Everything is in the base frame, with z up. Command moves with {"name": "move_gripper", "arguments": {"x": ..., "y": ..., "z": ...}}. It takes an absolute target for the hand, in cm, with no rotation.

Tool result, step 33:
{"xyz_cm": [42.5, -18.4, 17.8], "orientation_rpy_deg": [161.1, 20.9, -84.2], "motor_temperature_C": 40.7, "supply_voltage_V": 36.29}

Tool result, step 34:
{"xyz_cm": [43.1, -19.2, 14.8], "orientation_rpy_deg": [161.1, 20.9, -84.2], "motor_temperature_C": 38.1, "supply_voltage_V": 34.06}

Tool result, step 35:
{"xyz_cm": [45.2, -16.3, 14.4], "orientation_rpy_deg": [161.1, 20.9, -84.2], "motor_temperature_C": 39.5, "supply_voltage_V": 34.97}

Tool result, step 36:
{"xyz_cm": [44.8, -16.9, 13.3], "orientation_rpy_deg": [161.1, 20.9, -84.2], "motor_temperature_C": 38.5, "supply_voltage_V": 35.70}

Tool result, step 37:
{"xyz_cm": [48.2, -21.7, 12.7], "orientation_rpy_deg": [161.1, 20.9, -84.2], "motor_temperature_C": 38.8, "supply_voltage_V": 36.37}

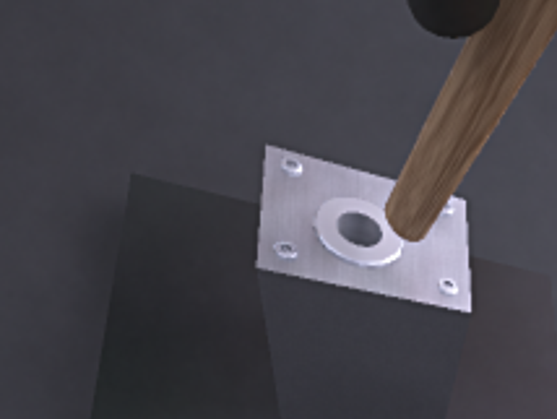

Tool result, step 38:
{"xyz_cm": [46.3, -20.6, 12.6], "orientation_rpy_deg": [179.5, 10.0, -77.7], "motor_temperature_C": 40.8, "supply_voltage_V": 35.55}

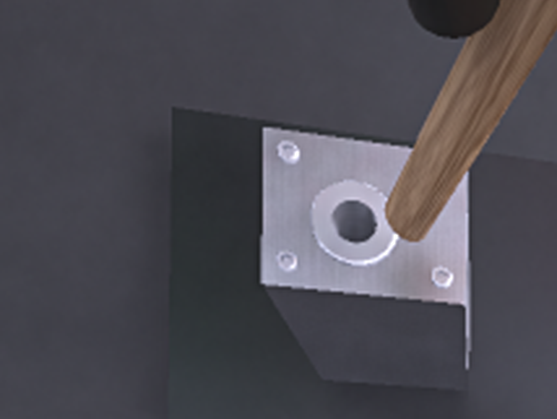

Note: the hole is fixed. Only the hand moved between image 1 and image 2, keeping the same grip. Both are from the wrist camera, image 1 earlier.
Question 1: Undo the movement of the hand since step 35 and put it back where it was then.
{"name": "move_gripper", "arguments": {"x": 45.2, "y": -16.3, "z": 14.4}}
